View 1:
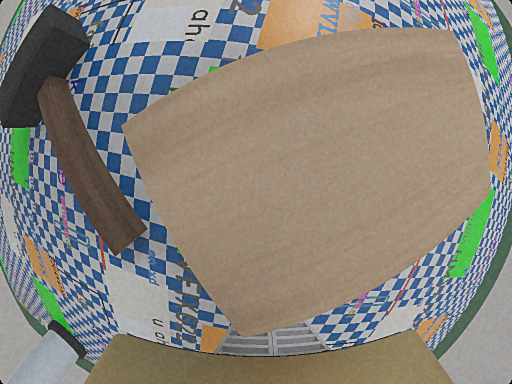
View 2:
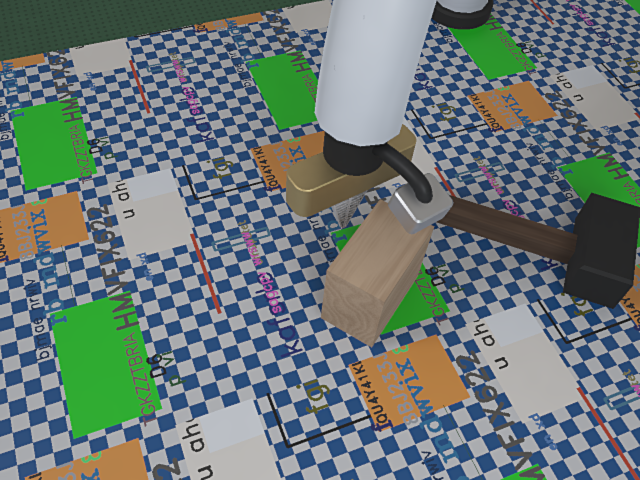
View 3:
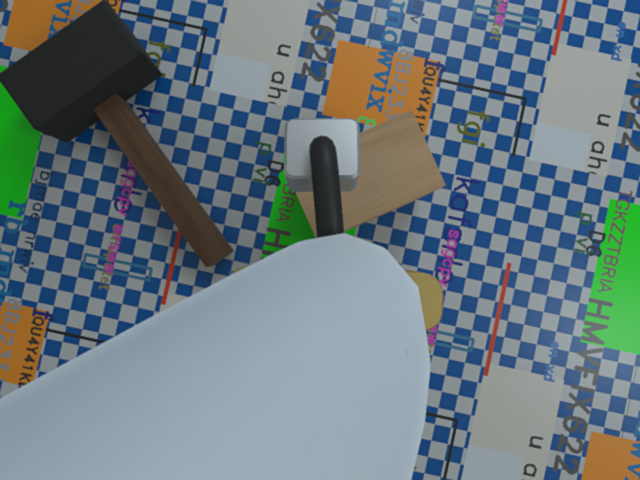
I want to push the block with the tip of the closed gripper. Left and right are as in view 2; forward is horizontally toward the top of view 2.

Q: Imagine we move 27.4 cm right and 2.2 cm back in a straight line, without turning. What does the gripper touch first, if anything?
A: The block
